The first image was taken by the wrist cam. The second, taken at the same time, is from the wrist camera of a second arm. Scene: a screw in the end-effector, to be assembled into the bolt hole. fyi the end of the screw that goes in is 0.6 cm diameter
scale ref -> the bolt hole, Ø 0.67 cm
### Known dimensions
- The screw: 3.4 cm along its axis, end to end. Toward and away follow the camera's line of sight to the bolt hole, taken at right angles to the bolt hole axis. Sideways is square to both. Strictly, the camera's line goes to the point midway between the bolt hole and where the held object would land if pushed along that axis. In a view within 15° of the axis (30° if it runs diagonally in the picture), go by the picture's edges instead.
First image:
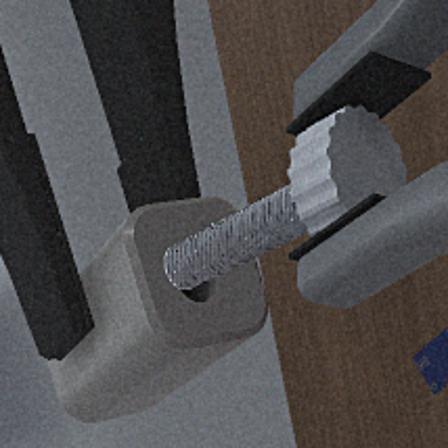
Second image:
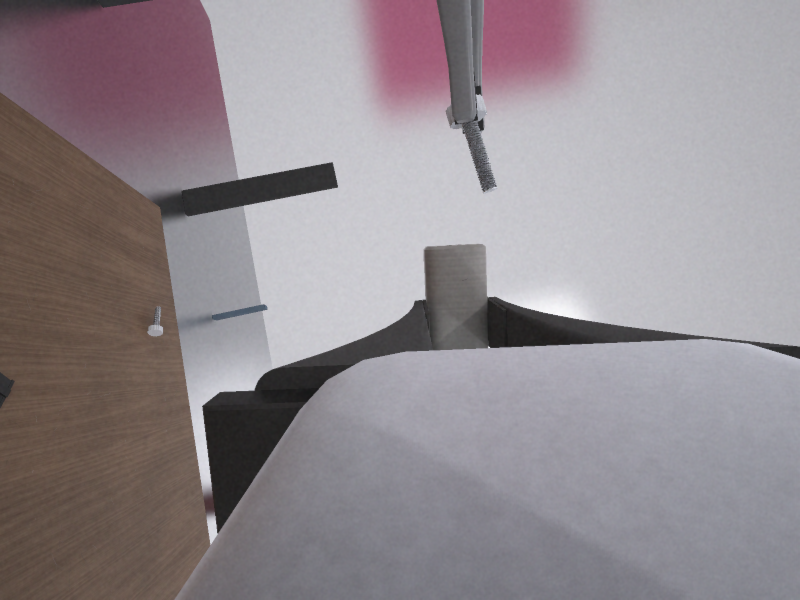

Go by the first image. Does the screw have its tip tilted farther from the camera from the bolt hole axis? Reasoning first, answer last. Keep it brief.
If it were straight, the screw would be seen about 33° from end-on
It's seen about 45° from end-on
Its tail end leans 45 - 33 = 12° farther from the camera, so its tip points closer to the camera
Answer: No
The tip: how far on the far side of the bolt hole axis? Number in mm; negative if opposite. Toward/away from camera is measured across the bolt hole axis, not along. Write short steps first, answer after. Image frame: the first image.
The first image: tip at [179, 268], bolt hole at [196, 280]
The second image: tip at [490, 190], bolt hole at [456, 244]
Let g be the gap along the axis, d the offset away from the first image's camera, and s the offset downward in the first image
s ≈ -2.8 mm
In the first image it looks -0.8 mm out along the axis: 0.55 g + 0.83 d + 0.01 s = -0.8
In the second image it looks 19.6 mm out along the axis: 1.0 g - 0.01 d + 0.01 s = 19.6
Solving: g = 19.5 mm, d = -13.8 mm
Answer: -13.8
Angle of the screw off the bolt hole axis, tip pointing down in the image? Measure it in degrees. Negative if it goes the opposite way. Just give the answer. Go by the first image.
-11
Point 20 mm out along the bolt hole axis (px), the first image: [257, 226]
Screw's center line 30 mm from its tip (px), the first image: [346, 184]
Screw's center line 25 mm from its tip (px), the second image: [470, 126]
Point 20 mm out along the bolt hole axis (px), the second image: [455, 190]
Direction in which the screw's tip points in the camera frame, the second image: [0.30, 0.95, 0.03]
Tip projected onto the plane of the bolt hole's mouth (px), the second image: [491, 243]
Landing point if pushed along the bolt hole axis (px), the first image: [126, 318]
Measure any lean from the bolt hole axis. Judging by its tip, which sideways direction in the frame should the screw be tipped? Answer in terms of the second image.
Left
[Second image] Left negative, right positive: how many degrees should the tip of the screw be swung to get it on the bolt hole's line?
-16°
